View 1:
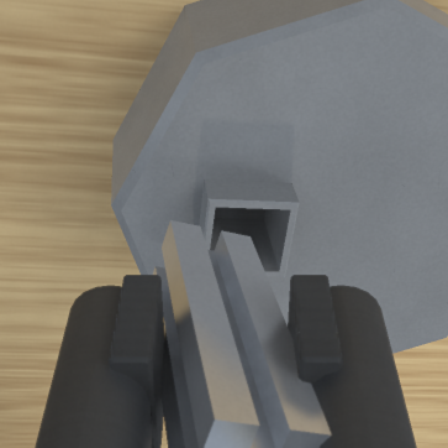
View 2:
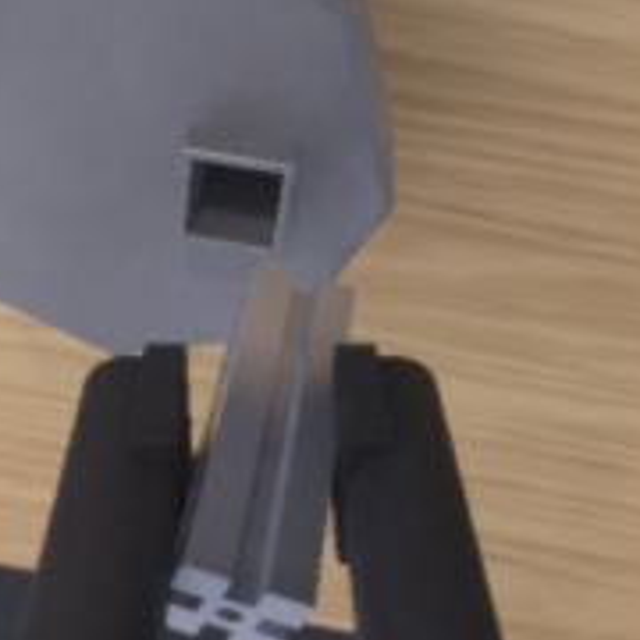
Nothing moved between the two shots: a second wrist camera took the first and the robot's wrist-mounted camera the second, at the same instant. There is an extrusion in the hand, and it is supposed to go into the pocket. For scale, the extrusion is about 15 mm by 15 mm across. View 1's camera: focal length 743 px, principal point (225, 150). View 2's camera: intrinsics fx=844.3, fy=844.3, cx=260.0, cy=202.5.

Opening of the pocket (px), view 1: (248, 240)
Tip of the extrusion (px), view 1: (198, 264)
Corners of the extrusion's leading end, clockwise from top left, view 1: (170, 220), (250, 236), (224, 306), (146, 292)
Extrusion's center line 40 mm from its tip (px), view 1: (240, 424)
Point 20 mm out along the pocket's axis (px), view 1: (264, 303)
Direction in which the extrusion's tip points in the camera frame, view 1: [-0.17, -0.38, 0.91]
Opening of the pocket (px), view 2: (232, 204)
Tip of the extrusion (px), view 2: (292, 303)
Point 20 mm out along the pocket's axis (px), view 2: (213, 280)
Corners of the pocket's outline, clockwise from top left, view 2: (190, 158), (284, 174), (272, 248), (184, 234)
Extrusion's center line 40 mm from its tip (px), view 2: (243, 543)
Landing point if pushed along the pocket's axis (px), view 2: (300, 242)
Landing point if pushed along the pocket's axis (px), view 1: (191, 216)
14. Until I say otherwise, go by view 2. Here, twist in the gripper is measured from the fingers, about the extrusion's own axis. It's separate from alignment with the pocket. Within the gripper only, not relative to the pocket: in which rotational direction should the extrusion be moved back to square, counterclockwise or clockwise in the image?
Counterclockwise
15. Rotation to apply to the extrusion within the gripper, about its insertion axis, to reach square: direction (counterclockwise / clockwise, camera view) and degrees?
counterclockwise, 18°
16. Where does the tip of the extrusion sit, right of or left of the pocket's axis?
Right
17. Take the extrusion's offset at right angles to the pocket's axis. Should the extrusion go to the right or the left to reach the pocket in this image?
The left
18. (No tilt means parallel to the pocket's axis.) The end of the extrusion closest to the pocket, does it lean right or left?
It leans right.
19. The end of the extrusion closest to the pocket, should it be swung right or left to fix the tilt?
It should be swung left.
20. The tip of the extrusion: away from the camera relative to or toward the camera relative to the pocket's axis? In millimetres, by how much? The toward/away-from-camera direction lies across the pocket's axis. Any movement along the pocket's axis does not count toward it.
Away, 4.9 mm
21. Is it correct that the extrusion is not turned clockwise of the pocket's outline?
No
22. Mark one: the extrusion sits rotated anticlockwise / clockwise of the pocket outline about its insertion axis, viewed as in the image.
clockwise
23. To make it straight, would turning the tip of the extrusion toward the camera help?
No
